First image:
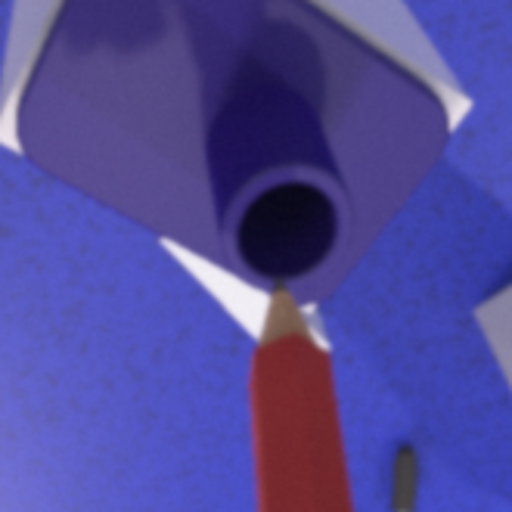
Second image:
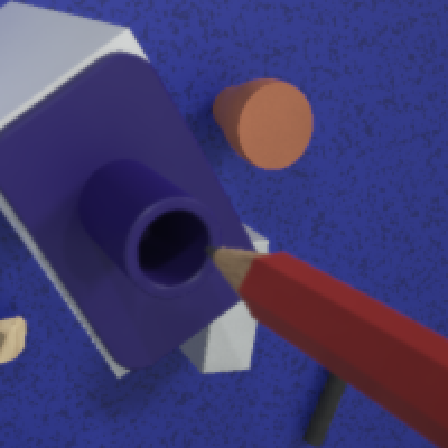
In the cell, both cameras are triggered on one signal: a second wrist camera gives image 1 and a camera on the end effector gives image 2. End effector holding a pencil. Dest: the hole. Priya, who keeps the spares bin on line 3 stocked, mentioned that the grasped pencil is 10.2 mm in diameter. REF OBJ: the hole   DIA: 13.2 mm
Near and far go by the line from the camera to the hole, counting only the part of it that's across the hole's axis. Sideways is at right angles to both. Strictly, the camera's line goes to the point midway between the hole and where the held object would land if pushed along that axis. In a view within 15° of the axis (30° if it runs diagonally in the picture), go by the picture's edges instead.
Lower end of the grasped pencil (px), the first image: [278, 281]
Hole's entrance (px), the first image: [287, 233]
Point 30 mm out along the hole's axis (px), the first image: [324, 360]
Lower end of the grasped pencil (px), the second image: [208, 249]
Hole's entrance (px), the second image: [175, 249]
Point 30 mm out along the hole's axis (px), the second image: [255, 320]
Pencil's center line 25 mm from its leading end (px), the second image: [295, 300]
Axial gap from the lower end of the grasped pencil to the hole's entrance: 7 mm
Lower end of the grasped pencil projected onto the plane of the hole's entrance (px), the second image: [191, 236]
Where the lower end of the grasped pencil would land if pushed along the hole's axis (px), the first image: [272, 256]
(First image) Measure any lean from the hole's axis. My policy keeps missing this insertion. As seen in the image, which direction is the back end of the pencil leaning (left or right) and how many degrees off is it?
Left, 4 degrees
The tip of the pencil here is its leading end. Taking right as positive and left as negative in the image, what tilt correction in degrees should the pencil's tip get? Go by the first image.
-4°
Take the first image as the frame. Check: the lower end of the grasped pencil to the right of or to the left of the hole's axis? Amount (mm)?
Left, 3 mm
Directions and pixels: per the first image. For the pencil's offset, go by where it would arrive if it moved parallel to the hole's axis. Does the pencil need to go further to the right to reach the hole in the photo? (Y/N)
Y
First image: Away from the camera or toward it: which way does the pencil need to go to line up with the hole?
toward
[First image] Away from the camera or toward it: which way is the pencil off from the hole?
away
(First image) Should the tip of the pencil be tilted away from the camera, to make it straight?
Yes
